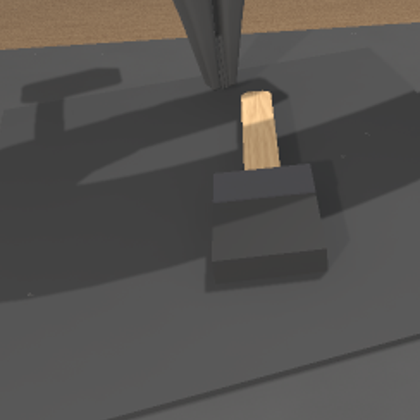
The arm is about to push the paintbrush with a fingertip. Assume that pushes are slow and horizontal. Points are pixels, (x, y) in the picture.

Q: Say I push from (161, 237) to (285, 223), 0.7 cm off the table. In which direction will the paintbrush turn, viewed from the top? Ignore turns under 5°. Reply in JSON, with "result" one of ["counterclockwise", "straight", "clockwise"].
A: {"result": "counterclockwise"}
